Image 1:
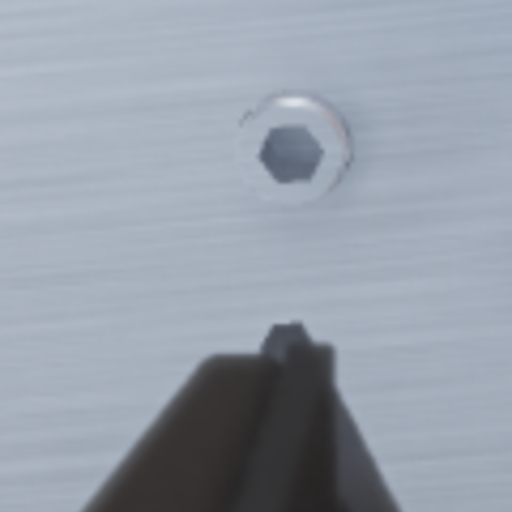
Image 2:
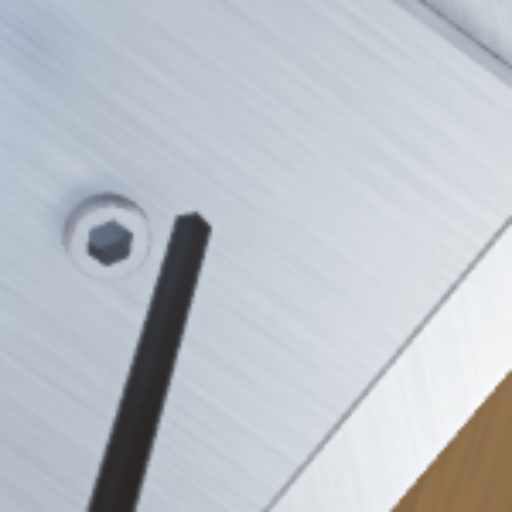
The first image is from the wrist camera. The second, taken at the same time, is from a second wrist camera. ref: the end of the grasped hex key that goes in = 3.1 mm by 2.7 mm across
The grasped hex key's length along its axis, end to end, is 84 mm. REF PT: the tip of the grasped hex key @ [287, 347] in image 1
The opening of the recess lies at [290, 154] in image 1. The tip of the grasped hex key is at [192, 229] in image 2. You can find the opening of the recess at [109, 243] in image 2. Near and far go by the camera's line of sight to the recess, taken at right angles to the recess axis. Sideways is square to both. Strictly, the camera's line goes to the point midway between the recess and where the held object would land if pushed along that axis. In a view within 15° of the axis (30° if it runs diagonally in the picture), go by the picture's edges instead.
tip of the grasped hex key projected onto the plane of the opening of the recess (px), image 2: [161, 168]
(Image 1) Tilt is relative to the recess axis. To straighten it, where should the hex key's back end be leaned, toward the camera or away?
It should be leaned away from the camera.
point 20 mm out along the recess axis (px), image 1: [243, 267]
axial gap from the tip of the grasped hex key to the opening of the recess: 13.0 mm
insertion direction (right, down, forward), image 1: [0.01, -0.21, 0.98]
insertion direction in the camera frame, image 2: [-0.03, -0.22, 0.98]
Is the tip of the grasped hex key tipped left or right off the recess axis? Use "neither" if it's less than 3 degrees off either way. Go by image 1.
left
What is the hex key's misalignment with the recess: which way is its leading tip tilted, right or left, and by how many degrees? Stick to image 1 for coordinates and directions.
Left, 3.7 degrees
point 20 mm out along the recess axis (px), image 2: [153, 348]
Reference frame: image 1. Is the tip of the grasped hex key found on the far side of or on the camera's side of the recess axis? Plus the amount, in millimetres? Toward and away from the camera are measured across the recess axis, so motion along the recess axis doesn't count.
6.2 mm to the far side
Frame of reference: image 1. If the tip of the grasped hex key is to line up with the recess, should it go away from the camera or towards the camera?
towards
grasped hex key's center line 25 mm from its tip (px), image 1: [310, 400]
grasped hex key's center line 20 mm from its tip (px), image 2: [154, 359]
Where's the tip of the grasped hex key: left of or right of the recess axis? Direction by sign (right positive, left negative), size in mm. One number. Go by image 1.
+3.8
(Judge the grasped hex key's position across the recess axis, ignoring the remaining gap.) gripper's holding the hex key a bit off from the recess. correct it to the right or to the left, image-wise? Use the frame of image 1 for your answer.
to the left
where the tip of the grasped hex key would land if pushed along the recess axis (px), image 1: [315, 268]
